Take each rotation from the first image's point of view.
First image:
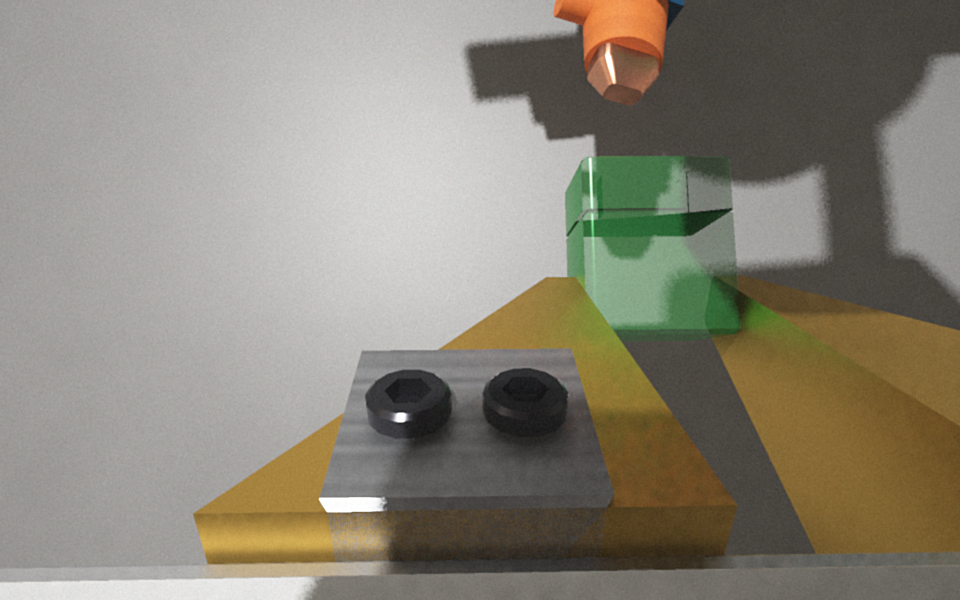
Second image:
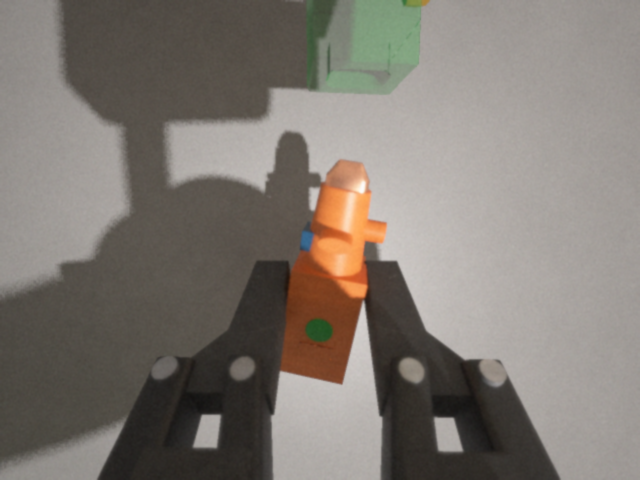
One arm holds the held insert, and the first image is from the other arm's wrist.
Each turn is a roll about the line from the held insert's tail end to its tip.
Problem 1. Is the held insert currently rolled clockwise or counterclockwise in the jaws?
clockwise
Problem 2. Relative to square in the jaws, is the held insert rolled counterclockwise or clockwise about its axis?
clockwise
